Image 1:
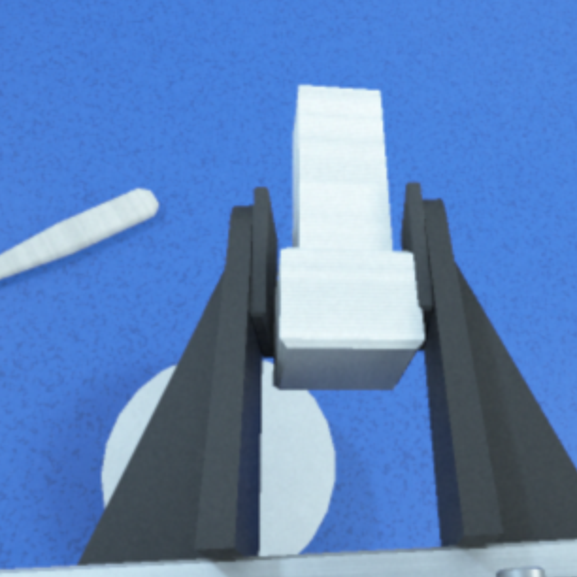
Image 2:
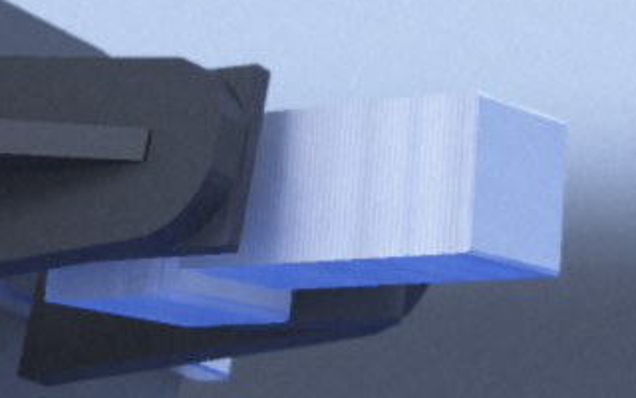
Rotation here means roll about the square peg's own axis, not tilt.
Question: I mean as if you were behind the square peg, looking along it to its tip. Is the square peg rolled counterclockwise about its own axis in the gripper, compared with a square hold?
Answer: No
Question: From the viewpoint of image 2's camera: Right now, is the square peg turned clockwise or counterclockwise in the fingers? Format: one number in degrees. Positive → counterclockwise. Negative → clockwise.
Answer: 8
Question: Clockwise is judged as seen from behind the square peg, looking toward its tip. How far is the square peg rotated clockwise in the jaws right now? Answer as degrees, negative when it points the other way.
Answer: 8
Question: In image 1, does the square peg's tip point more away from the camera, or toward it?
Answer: Away
